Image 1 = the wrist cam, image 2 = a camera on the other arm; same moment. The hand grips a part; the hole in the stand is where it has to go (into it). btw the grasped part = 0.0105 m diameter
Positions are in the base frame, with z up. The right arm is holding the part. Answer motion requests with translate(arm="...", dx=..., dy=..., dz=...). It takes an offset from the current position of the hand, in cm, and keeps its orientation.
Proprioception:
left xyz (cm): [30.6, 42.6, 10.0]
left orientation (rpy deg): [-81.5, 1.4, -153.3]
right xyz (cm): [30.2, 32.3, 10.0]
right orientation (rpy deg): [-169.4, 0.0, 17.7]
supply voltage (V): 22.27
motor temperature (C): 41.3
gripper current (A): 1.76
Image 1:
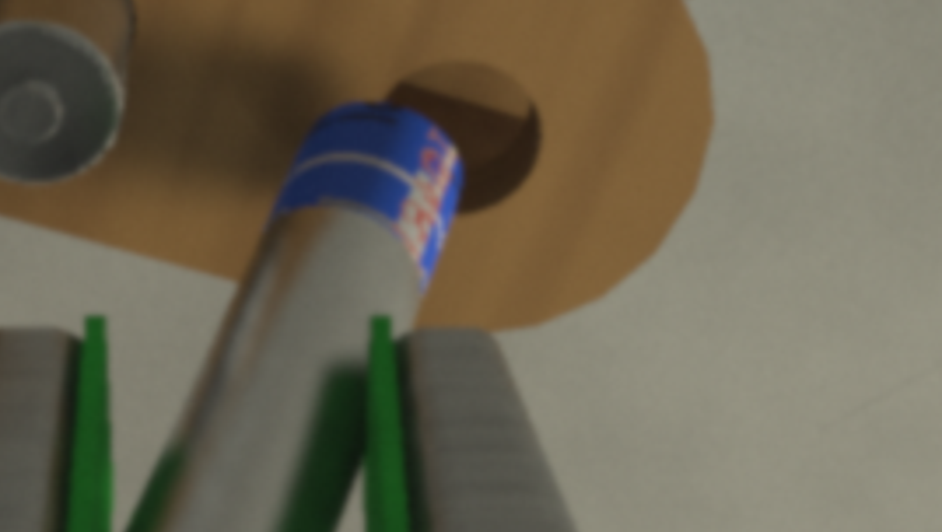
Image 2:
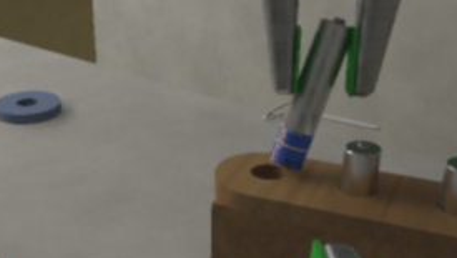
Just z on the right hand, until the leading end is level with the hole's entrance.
translate(arm="right", dx=0.0, dy=0.0, dz=-0.3)
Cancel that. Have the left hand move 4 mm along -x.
translate(arm="left", dx=-0.4, dy=0.0, dz=0.0)
